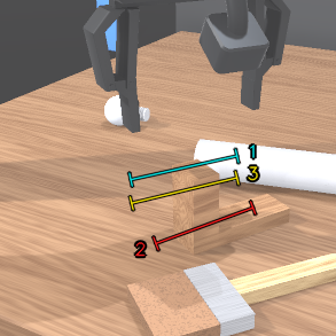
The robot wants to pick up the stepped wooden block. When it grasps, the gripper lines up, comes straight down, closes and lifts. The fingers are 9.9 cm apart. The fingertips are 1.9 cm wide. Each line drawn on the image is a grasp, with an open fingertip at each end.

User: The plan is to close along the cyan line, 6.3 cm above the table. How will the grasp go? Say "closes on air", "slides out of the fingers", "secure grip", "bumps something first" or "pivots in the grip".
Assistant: secure grip
